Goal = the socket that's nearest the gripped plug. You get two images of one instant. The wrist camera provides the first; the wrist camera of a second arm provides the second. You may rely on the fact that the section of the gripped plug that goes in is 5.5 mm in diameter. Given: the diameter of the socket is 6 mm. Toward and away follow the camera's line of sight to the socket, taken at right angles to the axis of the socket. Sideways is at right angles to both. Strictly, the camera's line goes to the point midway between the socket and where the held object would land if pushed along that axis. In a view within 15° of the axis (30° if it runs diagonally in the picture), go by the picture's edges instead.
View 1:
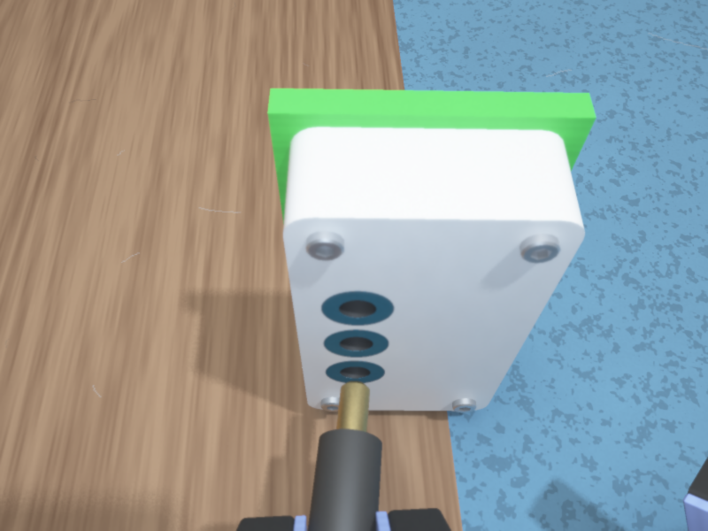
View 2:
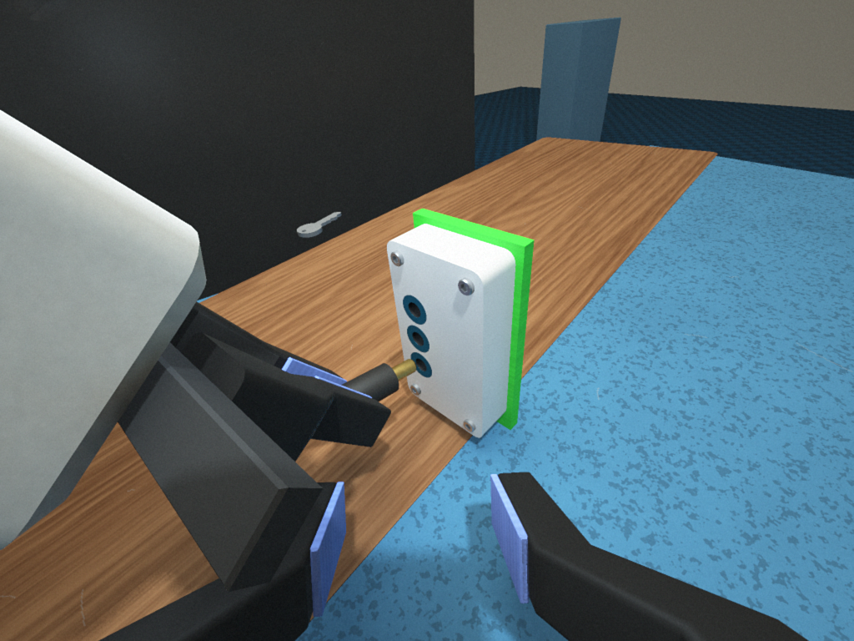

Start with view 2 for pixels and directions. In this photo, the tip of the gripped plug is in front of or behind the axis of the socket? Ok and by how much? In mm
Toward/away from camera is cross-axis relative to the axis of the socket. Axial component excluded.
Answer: 2.5 mm in front
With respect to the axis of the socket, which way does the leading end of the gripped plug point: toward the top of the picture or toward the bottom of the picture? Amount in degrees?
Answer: 8 degrees down
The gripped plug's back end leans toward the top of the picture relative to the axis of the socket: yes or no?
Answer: yes
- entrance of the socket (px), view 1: [355, 372]
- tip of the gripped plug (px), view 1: [355, 385]
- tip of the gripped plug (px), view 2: [413, 364]
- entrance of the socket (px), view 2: [421, 364]
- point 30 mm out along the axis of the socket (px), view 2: [360, 412]
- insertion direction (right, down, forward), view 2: [0.69, -0.48, 0.54]
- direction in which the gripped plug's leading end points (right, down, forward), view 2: [0.75, -0.36, 0.56]
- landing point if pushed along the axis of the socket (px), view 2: [420, 358]
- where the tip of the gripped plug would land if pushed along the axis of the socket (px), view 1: [355, 365]
